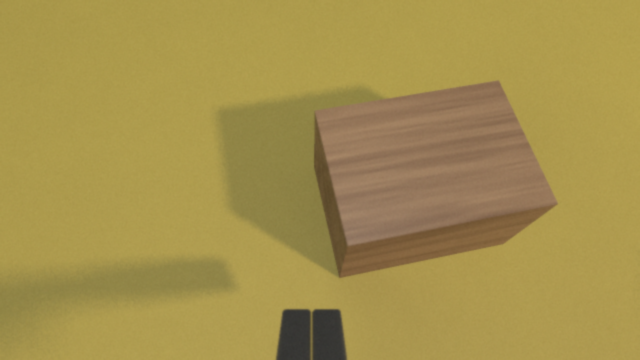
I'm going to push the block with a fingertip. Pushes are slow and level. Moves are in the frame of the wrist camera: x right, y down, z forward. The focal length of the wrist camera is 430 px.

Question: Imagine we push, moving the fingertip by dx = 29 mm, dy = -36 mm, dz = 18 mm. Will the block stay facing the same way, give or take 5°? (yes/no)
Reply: no

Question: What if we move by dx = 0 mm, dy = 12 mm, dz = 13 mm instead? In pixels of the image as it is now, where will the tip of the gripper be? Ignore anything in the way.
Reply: (312, 354)

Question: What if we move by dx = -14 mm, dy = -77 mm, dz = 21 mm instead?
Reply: (263, 28)
